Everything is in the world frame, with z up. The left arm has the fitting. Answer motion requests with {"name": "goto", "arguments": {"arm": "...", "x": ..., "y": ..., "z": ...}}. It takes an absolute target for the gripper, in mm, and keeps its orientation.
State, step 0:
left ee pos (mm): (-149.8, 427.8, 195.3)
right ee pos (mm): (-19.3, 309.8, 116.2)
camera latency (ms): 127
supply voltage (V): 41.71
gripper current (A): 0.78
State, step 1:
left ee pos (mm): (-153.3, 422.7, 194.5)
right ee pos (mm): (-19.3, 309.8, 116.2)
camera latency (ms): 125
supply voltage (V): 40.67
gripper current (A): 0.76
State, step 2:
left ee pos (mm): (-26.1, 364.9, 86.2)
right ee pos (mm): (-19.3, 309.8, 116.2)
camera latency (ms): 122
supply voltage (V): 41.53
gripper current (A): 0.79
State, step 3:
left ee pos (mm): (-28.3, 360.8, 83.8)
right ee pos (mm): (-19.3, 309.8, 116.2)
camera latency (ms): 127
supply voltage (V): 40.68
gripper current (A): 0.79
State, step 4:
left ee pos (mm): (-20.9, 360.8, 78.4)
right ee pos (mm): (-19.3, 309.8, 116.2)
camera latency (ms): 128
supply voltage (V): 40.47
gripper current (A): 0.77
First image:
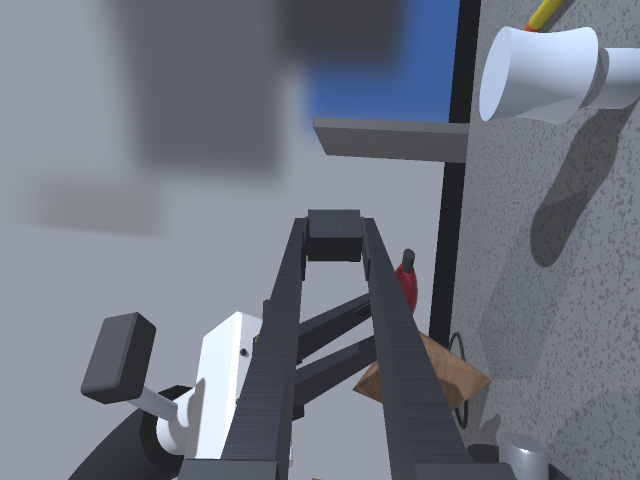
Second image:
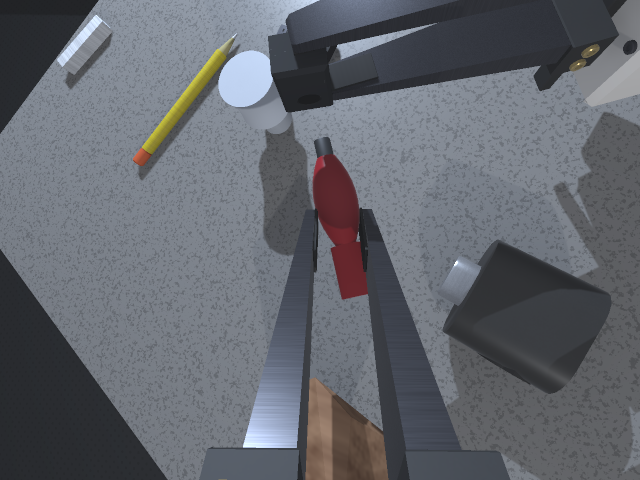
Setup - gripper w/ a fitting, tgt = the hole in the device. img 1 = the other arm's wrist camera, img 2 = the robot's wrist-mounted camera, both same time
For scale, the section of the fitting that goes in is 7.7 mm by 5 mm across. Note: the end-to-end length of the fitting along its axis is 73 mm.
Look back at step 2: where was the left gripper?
(-26.1, 364.9, 86.2)
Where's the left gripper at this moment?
(-20.9, 360.8, 78.4)
